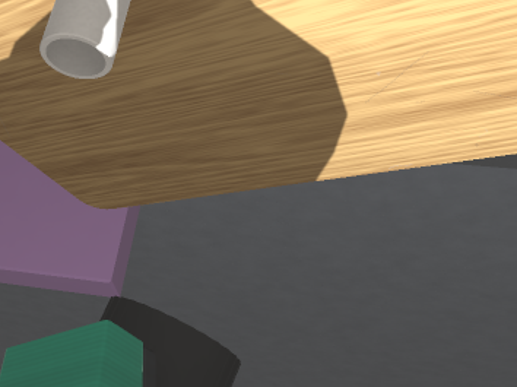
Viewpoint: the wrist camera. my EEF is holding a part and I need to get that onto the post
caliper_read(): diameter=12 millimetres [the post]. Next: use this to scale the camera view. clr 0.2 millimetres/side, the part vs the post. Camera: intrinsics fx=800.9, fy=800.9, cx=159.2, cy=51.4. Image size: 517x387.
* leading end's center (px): [174, 330]
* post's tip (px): [75, 57]
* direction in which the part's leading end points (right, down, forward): [0.43, -0.80, 0.42]
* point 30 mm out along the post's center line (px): [21, 230]
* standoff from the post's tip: 41.7 mm
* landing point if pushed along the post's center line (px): [223, 54]
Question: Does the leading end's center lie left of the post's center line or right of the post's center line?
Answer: right
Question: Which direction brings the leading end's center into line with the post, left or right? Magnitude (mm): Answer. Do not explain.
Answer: left, 22.1 mm
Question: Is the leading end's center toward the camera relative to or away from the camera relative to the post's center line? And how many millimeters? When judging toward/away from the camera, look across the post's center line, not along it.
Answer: toward, 10.2 mm
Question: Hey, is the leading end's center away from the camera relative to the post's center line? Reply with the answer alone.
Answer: no
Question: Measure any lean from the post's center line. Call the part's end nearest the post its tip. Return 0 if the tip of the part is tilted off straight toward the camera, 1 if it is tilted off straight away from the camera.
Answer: 0
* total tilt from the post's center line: 17°
